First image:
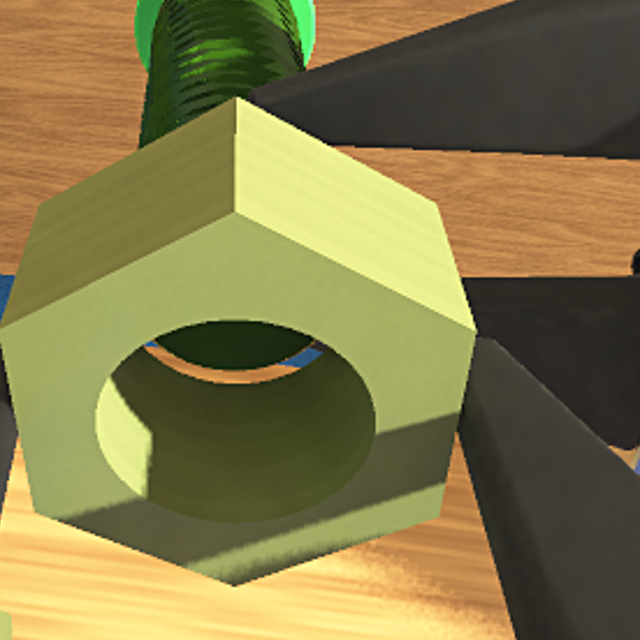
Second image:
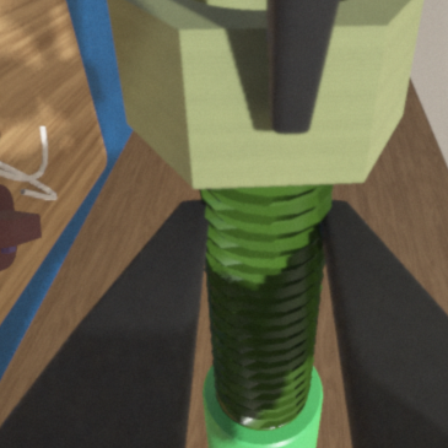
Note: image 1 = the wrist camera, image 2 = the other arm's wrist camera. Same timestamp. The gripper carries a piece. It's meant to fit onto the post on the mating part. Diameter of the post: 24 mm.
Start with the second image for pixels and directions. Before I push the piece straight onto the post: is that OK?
Yes. It's lined up and straight, so push it straight on.
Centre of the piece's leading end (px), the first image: [235, 295]
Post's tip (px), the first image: [235, 292]
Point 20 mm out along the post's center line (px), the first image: [241, 422]
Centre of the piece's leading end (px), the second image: [266, 120]
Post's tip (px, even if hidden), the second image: [266, 124]
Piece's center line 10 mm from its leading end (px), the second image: [267, 60]
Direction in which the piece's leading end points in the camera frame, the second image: [0.00, 0.81, 0.58]
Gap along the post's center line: 0.7 mm
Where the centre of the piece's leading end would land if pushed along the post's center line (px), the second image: [266, 124]
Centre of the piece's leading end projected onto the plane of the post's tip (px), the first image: [235, 291]
